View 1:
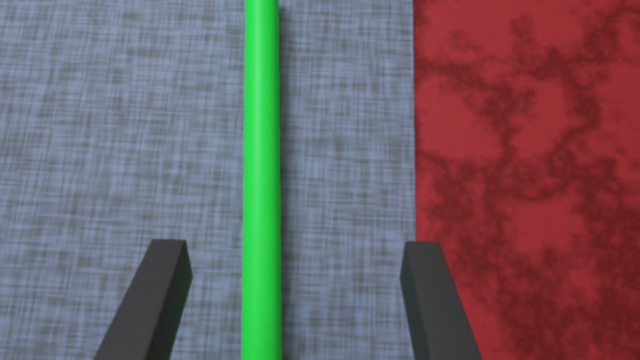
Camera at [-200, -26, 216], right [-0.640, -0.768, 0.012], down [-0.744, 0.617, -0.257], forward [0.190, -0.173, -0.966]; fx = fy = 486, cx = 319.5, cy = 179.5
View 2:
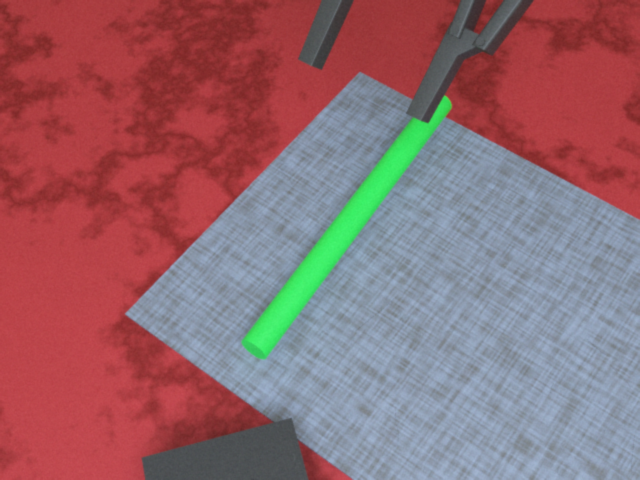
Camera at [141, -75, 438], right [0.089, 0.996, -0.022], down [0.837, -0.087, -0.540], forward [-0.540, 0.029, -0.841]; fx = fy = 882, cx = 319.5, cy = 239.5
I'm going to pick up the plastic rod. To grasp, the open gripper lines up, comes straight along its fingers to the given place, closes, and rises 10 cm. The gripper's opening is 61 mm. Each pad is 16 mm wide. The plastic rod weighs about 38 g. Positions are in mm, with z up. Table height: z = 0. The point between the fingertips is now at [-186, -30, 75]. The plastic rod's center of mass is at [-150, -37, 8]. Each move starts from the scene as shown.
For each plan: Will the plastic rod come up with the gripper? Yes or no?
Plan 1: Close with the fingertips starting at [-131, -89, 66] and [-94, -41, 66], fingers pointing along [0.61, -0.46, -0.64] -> No
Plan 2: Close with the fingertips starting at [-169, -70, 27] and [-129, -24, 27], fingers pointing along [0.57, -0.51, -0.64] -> No
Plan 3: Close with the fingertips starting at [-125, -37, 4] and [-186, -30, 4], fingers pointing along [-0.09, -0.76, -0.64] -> No
